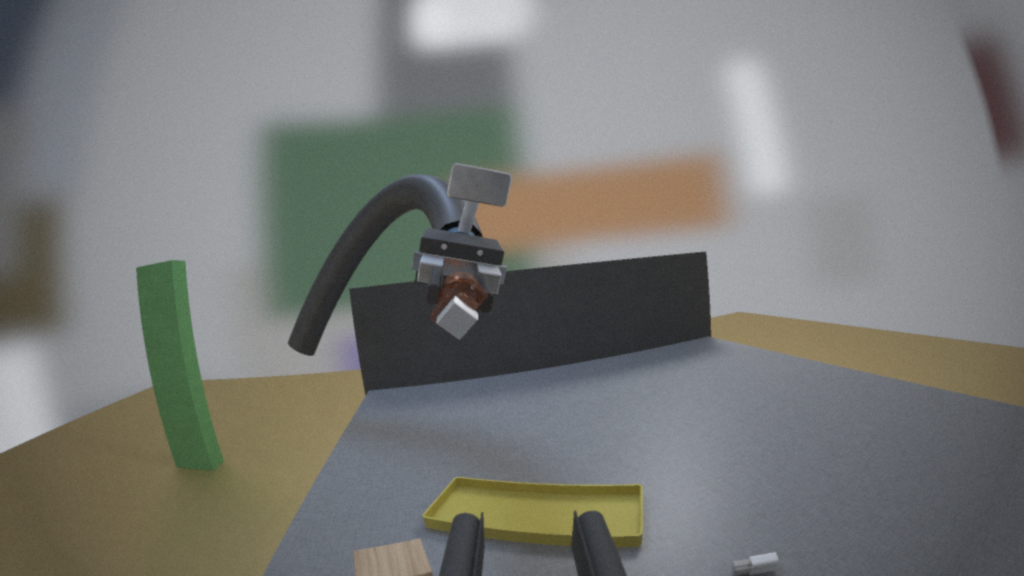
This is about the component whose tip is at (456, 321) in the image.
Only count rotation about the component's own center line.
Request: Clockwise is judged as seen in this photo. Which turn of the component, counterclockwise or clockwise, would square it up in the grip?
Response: Counterclockwise
